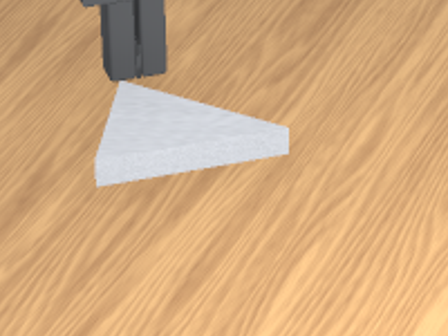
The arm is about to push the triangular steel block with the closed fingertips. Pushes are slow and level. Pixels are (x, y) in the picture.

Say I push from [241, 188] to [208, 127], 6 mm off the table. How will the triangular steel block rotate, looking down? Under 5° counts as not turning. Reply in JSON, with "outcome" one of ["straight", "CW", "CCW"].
{"outcome": "CCW"}
